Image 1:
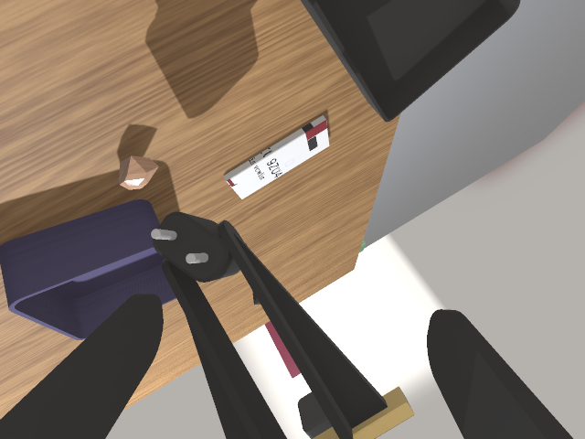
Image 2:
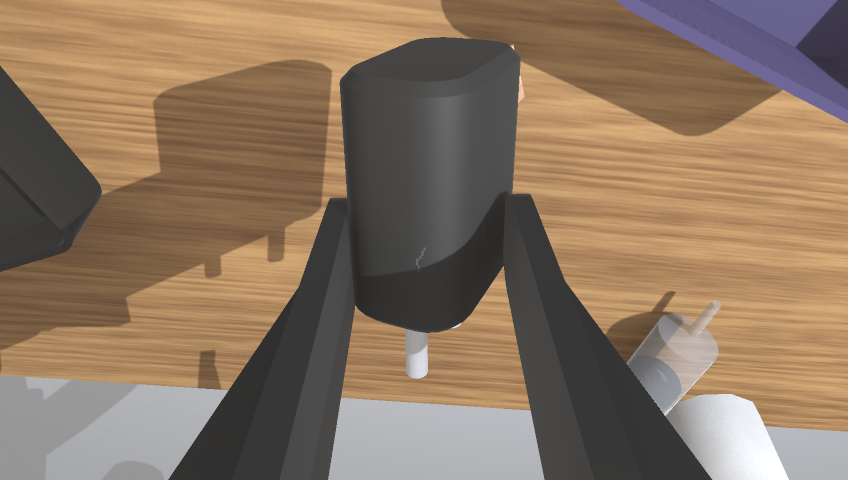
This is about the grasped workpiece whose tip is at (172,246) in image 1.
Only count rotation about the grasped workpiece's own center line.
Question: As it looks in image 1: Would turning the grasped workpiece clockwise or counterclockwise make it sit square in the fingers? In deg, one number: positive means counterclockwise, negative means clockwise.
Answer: -24
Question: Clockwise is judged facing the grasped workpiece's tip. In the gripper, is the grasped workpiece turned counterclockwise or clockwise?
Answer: counterclockwise
